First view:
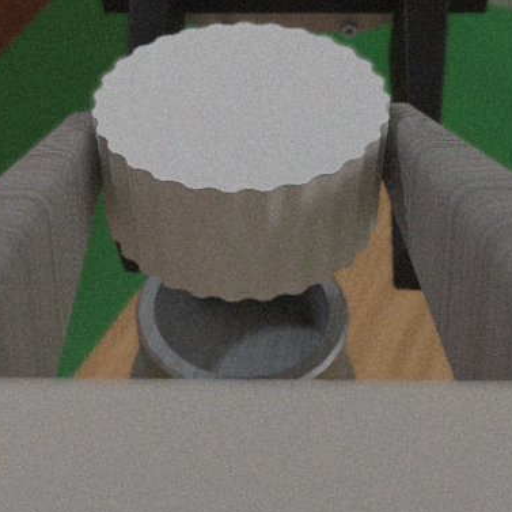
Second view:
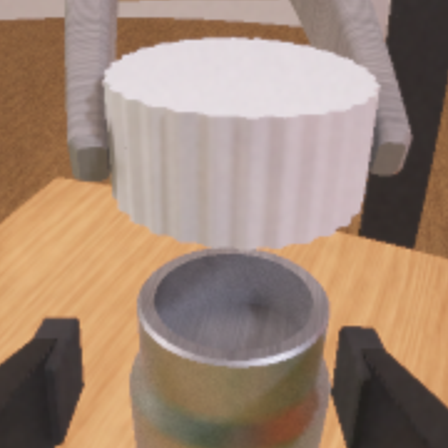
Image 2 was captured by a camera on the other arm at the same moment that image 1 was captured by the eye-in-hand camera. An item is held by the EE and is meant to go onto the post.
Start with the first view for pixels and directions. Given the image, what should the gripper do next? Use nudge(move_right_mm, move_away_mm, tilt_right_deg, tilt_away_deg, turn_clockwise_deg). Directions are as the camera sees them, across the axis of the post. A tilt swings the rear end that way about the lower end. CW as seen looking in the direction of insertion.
nudge(-0.1, 0.0, 0, 0, 0)
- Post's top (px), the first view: (240, 305)
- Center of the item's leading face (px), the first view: (239, 200)
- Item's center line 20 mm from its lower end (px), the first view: (237, 108)
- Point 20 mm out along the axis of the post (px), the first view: (239, 230)
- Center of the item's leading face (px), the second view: (237, 183)
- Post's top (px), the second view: (233, 297)
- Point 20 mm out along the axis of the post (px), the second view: (237, 216)
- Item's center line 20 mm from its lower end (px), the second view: (241, 83)
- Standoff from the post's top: 2.7 cm
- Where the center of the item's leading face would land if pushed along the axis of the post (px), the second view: (233, 297)
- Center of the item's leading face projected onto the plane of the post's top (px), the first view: (240, 305)
